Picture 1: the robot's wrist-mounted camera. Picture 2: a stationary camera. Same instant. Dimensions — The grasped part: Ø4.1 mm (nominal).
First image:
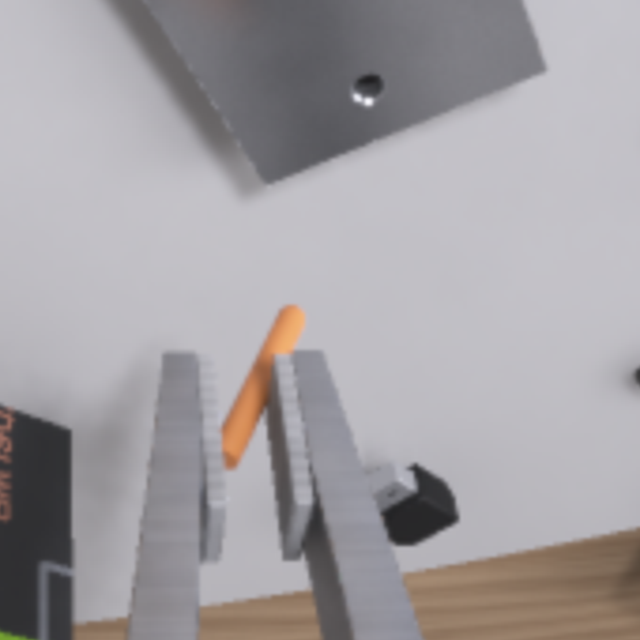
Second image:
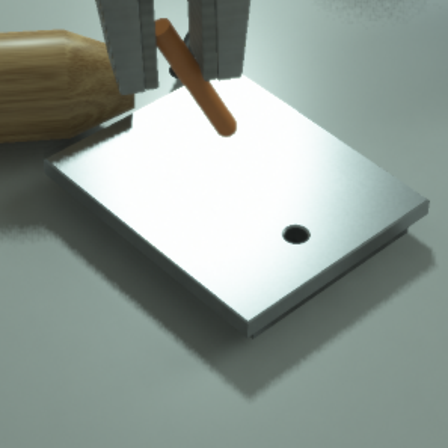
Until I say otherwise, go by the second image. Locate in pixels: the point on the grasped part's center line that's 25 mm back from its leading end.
[166, 38]

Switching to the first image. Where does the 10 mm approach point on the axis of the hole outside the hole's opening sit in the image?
[382, 128]

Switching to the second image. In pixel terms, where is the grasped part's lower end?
[231, 133]

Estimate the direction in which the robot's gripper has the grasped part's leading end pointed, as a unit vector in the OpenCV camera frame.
[0.37, 0.64, 0.68]

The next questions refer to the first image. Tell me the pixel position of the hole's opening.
[369, 88]

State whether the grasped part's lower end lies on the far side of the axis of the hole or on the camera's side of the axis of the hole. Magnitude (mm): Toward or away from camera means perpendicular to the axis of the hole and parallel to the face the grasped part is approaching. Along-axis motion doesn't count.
Far side, 4.7 mm

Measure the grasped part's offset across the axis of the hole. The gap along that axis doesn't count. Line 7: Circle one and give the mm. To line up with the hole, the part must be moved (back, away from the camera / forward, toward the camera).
Forward, toward the camera, 4.7 mm

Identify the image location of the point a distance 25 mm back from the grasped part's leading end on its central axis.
[231, 442]

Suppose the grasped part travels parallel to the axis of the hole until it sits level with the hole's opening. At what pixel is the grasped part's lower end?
[263, 138]

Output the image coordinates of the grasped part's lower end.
[295, 309]

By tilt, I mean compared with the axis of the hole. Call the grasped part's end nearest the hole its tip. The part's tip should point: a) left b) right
a

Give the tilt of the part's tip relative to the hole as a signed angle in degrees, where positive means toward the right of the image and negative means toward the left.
+26°

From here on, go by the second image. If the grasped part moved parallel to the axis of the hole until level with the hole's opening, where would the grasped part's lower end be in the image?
[227, 283]

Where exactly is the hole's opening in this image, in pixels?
[296, 234]

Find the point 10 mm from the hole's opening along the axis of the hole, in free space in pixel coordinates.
[298, 197]

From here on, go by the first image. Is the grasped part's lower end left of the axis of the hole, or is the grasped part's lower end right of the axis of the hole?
Left

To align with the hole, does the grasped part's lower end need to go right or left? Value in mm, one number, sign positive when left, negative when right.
-18.8

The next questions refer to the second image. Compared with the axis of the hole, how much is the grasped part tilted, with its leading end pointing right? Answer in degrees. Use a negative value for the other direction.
26

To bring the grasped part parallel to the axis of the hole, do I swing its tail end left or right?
Right
